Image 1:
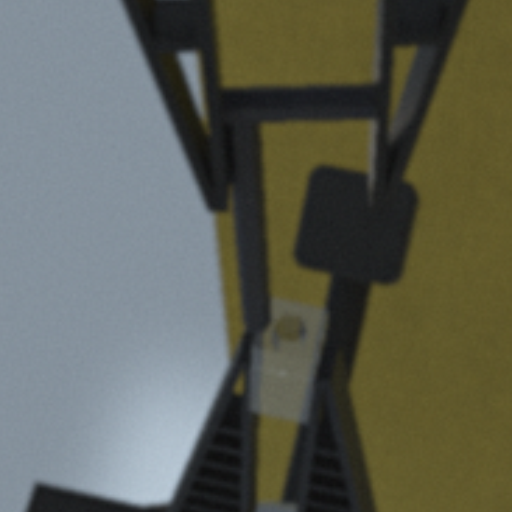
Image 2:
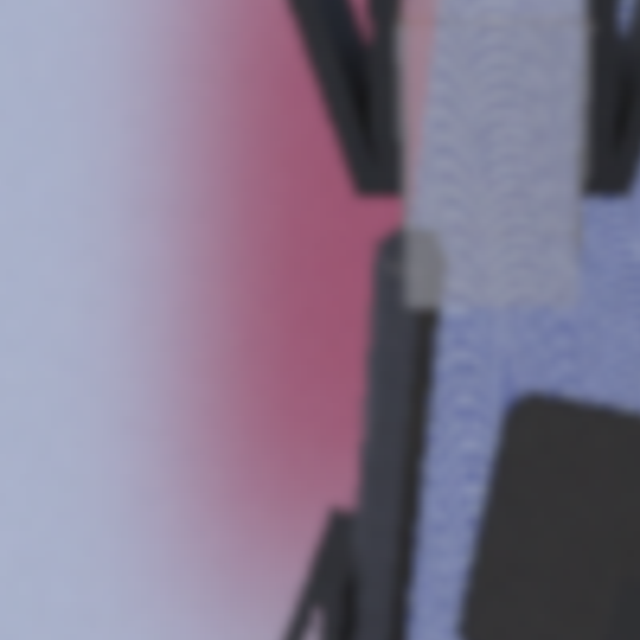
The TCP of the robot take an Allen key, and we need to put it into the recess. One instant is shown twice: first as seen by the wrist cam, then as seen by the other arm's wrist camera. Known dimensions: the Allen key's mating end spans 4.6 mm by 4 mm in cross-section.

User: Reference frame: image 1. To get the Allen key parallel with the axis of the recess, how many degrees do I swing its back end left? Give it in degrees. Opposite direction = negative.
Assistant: -3.6
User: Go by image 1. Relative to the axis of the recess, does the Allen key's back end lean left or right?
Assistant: Left
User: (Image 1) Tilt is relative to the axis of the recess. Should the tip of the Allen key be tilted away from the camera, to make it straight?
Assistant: Yes
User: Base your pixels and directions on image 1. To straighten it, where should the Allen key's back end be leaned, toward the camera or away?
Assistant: It should be leaned toward the camera.
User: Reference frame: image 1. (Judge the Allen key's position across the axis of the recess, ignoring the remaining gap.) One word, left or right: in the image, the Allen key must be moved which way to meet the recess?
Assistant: right
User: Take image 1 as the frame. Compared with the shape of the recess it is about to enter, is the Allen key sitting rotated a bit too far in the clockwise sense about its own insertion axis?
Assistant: No
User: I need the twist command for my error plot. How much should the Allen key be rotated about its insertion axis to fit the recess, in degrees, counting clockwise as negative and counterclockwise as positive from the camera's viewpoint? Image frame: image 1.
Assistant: -13.0°
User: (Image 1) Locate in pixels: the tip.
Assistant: (257, 322)
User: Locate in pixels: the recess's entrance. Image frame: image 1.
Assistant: (290, 328)
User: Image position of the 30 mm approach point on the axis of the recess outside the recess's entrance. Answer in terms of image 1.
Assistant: (298, 221)
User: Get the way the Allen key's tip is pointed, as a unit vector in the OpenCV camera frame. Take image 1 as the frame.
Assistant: [0.03, 0.52, 0.85]
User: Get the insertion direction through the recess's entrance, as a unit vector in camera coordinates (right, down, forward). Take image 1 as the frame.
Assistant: [-0.03, 0.42, 0.91]
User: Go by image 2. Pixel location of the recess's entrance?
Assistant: (493, 245)
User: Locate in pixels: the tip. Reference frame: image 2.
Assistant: (410, 247)
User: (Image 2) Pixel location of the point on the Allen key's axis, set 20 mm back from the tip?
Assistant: (392, 461)
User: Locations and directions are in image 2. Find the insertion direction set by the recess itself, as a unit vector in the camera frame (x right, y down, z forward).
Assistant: [-0.05, -0.53, -0.85]
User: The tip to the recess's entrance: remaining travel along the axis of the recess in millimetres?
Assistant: 1.2 mm
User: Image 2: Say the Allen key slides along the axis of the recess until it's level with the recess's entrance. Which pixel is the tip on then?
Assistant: (410, 234)
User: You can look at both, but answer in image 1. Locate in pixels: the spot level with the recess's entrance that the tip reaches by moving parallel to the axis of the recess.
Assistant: (257, 326)
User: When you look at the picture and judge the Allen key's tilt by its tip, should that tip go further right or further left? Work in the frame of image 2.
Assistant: The tip should go further left.
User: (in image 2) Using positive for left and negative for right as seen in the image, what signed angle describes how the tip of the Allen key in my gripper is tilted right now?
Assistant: -4.8°
